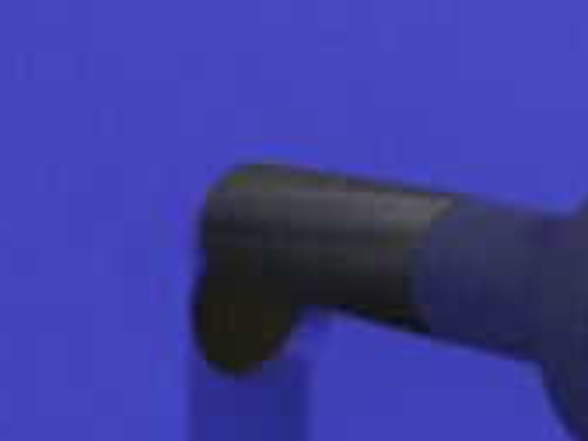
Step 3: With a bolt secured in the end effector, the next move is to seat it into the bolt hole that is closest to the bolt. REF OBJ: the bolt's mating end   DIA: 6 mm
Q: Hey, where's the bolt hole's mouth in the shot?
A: (262, 307)
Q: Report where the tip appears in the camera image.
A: (253, 222)
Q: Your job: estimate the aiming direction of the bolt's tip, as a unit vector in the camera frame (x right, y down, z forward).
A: [-0.57, 0.00, 0.82]
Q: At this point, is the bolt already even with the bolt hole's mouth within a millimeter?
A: Yes
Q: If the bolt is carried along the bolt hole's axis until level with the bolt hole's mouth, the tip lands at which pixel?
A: (252, 222)
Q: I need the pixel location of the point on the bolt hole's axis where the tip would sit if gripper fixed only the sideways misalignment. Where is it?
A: (263, 307)
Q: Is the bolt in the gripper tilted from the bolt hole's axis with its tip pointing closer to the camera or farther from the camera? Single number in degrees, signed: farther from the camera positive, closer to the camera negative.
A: 0
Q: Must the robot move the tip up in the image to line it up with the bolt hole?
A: No
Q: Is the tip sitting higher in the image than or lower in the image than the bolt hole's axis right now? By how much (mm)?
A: Higher, 4 mm
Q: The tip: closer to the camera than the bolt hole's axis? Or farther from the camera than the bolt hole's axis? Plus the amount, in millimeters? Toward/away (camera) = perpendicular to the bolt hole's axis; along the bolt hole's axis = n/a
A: Closer, 2 mm
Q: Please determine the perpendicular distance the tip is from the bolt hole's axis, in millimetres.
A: 4 mm
